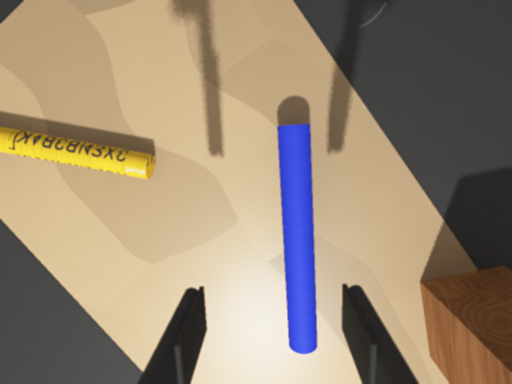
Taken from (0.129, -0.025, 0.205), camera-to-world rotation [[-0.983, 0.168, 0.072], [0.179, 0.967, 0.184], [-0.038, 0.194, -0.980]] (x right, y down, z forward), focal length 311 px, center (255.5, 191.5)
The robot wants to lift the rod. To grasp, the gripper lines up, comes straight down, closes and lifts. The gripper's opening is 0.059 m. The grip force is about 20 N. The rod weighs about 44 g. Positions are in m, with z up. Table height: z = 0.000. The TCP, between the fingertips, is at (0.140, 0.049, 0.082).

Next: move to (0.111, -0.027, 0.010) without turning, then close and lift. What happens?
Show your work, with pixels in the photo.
Open fingertips: (249, 123) and (346, 119)
Their height above the table: 0.010 m
Way in: clear.
The fingers overlap it by 0.010 m from their tips.
Width at the pads: 0.019 m
Once gripped, the pads press on it about 5° from head-on.
Weight: about 44 g
Center of mass: (298, 242), 0.073 m horizontally from the middle of where it's gripped
The pads can hold that.
Answer: It's held firmly, and lifts cleanly.

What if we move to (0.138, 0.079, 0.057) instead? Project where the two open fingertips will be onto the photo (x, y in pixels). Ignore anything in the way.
(229, 331) and (341, 330)

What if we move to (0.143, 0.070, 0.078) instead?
(211, 343) and (339, 342)
